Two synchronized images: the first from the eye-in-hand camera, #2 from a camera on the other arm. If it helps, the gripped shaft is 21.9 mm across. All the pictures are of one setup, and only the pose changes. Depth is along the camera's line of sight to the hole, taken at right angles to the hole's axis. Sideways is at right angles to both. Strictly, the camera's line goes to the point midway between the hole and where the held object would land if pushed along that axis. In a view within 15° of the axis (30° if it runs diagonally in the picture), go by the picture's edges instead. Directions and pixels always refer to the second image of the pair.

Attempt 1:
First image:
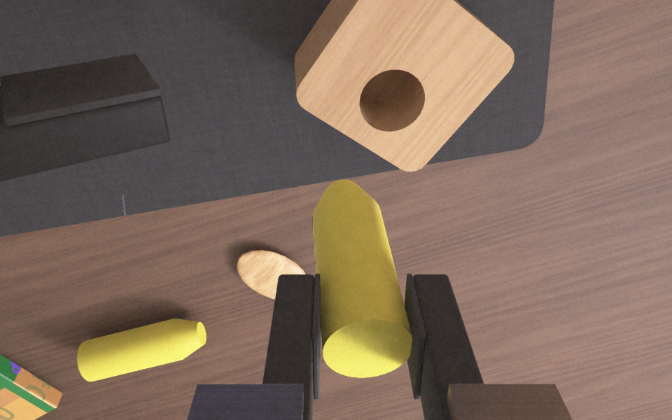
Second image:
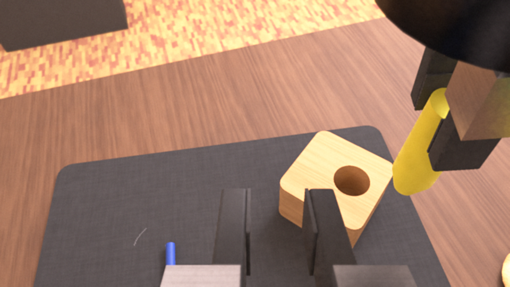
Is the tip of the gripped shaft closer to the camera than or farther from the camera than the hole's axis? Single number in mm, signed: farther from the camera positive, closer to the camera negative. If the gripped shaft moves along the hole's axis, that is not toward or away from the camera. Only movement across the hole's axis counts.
-6
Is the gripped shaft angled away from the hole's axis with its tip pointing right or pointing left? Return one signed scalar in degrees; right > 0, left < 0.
-2.5
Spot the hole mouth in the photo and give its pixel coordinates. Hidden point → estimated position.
(351, 180)
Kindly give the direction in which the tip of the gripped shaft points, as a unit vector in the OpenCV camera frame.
[-0.02, 0.61, 0.79]

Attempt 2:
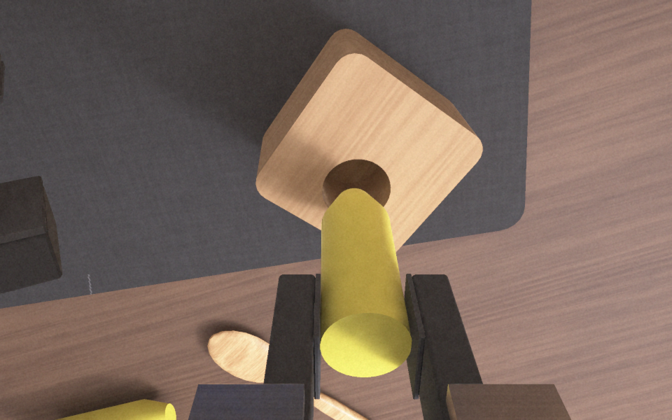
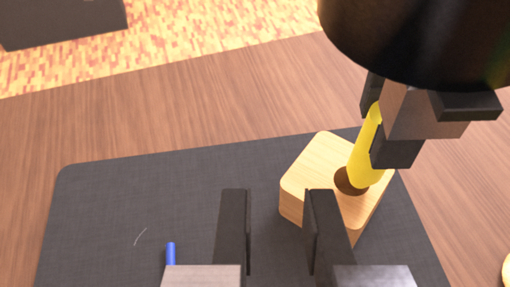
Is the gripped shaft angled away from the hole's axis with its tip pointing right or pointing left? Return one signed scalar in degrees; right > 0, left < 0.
-3.7
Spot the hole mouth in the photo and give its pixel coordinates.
(351, 180)
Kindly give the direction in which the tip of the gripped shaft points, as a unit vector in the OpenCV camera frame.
[-0.03, 0.58, 0.81]
